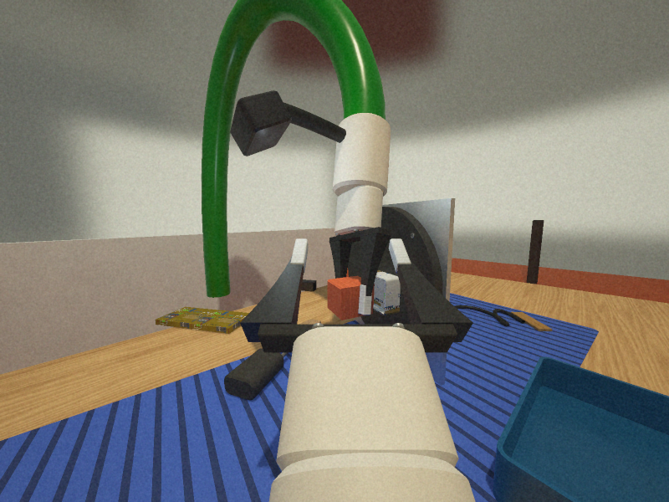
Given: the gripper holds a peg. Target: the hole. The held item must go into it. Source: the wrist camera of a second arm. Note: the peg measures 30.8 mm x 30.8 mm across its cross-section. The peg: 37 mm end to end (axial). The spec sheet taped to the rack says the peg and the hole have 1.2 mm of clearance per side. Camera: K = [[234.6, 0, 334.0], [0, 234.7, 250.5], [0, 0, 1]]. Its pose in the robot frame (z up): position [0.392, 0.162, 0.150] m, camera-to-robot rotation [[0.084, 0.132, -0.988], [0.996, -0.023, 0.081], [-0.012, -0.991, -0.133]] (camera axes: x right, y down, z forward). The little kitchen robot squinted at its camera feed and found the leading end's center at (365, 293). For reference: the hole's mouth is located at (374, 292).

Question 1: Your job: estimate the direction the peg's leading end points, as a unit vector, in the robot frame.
[-0.37, 0.93, -0.01]
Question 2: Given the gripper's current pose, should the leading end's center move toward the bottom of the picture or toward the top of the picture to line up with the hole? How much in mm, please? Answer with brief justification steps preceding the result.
Leading end at (365, 293), hole at (374, 292)
Gap along the axis ≈ 11.9 mm
Pushed straight in, it lands at (375, 292)
Its miss has a component of 0.5 px toward the top of the picture
Scale that way ≈ 0.96 px/mm
Offset = 0.5 / 0.96 = 0.5 mm
=> 0.5 mm down
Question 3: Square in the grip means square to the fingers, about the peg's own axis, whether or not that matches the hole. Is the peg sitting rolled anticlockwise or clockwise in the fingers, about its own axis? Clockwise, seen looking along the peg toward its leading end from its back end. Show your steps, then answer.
Across its leading end, its midline runs from (365, 306) to (366, 280)
Square in the fingers, that would run from (366, 307) to (364, 280)
So it's rolled about 12° clockwise
=> clockwise
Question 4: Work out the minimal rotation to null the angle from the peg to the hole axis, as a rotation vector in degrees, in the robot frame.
[1, 0, -1]
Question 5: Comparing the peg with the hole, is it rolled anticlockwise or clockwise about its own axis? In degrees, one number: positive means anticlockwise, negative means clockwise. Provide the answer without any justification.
-2
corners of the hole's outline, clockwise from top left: (365, 274), (383, 281), (383, 313), (365, 302)
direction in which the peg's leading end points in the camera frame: [0.90, -0.06, 0.44]
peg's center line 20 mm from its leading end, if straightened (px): (348, 296)
